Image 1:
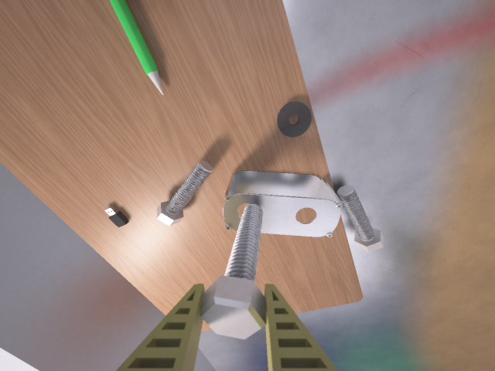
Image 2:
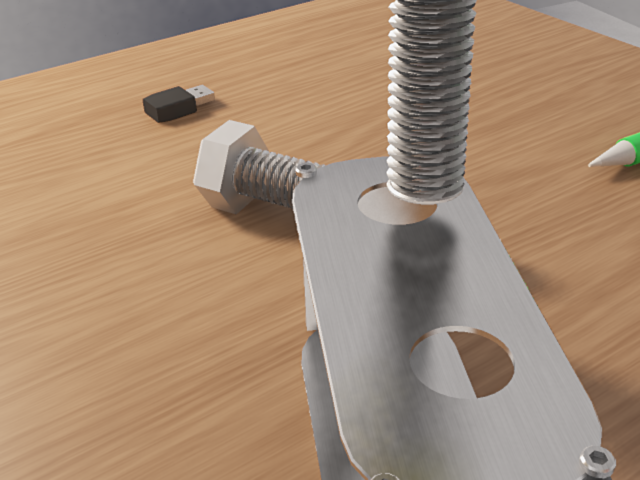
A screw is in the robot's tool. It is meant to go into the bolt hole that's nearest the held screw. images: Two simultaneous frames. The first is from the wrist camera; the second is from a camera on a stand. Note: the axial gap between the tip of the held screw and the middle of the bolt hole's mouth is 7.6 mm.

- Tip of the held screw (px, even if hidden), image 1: x=253, y=212
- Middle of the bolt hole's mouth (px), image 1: x=247, y=211
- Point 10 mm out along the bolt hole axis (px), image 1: x=246, y=217
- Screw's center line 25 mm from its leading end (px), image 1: x=250, y=228
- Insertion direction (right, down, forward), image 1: [0.05, -0.45, 0.89]
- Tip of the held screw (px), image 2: x=425, y=188
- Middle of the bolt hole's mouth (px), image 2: x=397, y=202
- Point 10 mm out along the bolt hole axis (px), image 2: x=398, y=169
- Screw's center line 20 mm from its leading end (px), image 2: x=428, y=113
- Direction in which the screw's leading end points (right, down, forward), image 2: [0.03, 0.87, 0.50]
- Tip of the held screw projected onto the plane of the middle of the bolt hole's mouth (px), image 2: x=423, y=212
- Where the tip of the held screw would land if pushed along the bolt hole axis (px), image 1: x=253, y=207

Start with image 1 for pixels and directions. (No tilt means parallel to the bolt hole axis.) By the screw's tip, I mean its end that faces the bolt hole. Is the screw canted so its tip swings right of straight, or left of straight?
Right

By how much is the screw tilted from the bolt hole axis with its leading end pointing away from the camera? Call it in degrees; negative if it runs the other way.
1

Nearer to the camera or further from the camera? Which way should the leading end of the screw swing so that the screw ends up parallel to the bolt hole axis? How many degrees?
1° nearer

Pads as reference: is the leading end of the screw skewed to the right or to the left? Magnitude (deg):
8° right

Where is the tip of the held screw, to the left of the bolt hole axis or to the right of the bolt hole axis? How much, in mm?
6 mm right

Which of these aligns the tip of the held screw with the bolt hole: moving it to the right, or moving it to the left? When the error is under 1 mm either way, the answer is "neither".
Left

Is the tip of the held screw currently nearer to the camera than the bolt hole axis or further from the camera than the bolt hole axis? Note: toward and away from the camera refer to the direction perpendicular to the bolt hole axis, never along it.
Nearer

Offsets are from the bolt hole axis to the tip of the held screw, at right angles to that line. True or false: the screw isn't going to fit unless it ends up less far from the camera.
False
